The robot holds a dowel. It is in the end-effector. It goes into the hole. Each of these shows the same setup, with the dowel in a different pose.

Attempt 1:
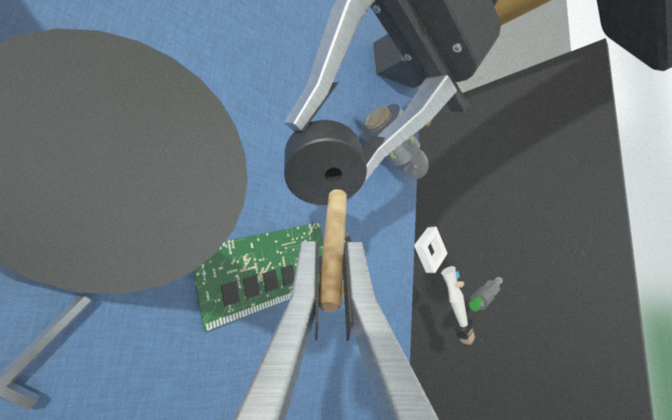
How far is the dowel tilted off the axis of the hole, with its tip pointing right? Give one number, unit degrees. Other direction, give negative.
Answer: 9.2

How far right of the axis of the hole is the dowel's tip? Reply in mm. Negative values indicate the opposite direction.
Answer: 0.5

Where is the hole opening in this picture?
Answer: (333, 174)

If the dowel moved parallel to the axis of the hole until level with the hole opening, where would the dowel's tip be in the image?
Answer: (333, 170)

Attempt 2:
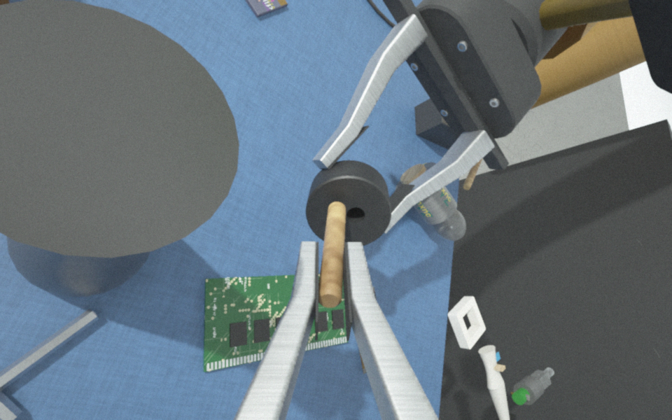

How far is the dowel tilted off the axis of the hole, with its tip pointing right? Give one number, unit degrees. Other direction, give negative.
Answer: 0.0

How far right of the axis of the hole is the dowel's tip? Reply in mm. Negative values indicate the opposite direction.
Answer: -8.6

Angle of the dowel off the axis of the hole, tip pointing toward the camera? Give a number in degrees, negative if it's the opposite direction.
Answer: 0.0

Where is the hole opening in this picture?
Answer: (355, 215)

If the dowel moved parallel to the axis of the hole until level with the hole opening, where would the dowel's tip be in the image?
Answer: (337, 204)

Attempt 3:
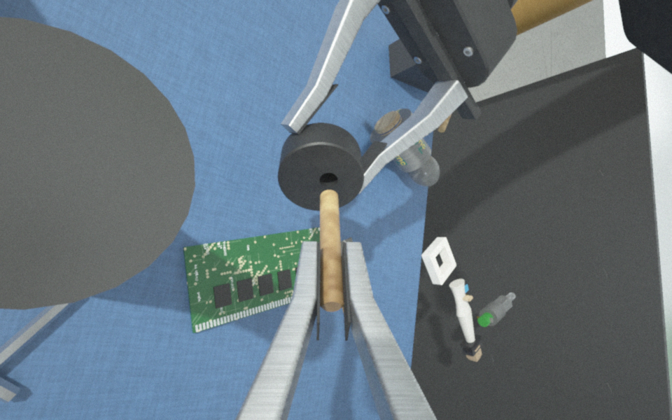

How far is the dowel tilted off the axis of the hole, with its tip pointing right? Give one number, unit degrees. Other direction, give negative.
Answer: 0.0

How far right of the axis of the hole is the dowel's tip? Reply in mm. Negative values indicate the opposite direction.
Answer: 0.0

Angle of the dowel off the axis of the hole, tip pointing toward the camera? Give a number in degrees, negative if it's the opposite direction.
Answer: 0.0

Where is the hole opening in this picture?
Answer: (328, 180)

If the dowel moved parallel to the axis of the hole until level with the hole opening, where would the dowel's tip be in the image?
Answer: (328, 180)

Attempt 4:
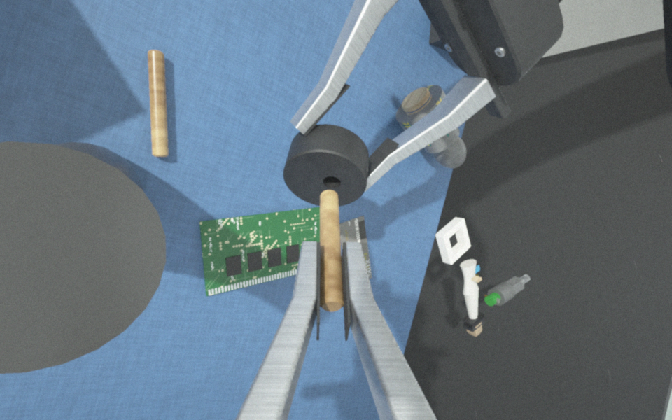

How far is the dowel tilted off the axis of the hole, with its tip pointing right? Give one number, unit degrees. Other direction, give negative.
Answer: -7.0

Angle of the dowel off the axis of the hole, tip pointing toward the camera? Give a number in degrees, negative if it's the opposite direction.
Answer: -11.2

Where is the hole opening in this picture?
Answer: (331, 182)

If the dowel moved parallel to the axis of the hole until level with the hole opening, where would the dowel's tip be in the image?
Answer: (332, 175)
